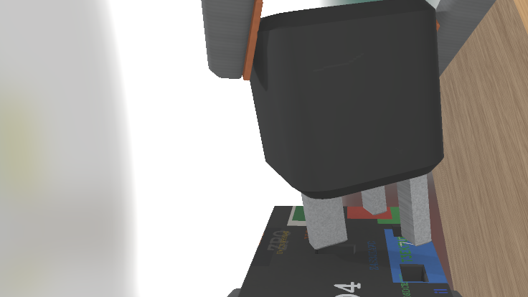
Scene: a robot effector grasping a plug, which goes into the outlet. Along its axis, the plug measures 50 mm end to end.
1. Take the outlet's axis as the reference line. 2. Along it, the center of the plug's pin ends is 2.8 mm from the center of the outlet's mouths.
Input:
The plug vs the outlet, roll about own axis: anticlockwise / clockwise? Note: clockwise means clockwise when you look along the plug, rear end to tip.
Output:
Anticlockwise

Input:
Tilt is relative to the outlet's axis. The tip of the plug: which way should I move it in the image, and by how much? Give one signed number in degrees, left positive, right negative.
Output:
8°

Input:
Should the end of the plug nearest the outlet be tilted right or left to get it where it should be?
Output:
left

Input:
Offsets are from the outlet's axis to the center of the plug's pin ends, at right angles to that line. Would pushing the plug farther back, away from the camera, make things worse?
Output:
Yes

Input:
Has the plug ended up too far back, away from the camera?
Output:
Yes
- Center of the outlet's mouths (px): (367, 249)
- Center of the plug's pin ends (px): (358, 234)
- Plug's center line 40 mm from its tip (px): (335, 59)
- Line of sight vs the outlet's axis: 64°
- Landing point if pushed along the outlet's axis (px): (358, 245)
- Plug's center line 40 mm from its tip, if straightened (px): (362, 58)
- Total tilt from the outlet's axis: 8°
